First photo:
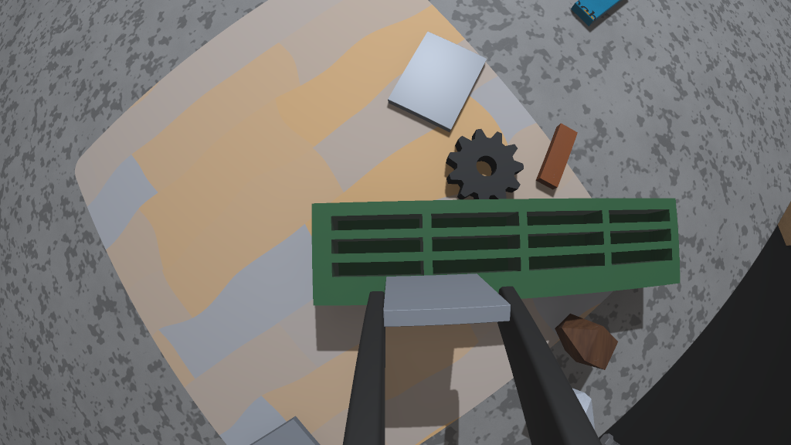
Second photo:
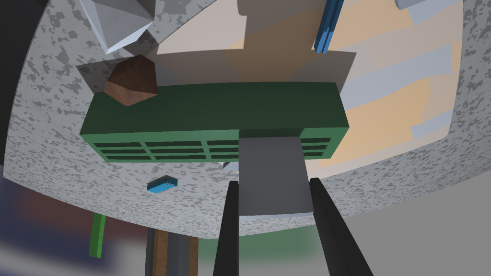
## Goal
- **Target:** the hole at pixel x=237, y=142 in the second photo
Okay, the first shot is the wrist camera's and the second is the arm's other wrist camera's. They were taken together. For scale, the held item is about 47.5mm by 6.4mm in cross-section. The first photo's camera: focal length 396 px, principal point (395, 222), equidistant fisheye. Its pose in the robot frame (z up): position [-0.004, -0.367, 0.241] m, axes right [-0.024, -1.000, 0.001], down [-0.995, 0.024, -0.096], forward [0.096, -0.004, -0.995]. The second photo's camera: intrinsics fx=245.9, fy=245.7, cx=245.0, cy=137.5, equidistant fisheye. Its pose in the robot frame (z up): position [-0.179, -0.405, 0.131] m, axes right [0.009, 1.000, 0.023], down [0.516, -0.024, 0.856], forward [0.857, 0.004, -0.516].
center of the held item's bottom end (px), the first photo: (432, 281)
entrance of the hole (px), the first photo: (477, 266)
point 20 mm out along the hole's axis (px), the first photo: (486, 266)
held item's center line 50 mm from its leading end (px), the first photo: (444, 307)
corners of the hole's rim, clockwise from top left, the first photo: (432, 260), (520, 257), (521, 271), (432, 275)
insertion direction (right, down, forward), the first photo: [0.00, 0.10, 1.00]
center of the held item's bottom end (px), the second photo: (269, 139)
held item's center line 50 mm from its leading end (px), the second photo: (275, 198)
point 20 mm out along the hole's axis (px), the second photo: (237, 165)
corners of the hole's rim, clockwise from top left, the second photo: (206, 140), (267, 139), (267, 144), (207, 145)
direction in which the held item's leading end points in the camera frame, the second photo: [-0.02, -0.76, 0.64]
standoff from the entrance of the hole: 2.3 mm
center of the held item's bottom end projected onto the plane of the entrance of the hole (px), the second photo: (269, 137)
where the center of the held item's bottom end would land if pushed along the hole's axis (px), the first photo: (431, 281)
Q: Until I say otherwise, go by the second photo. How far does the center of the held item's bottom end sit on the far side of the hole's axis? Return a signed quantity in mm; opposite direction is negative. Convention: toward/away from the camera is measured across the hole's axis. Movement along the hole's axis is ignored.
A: -6.0
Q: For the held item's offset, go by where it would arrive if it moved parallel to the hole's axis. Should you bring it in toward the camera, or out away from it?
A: Out away from it
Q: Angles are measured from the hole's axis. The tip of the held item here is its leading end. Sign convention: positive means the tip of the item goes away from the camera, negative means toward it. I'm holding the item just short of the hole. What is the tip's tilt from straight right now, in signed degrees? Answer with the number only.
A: 9
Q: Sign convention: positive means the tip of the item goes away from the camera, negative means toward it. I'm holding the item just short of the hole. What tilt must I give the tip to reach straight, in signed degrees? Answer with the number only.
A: -9
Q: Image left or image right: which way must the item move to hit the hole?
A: Image left
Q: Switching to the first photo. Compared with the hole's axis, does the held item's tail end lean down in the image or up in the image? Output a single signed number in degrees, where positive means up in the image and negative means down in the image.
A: -9
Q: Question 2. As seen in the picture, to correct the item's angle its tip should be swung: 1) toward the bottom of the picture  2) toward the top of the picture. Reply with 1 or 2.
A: 1
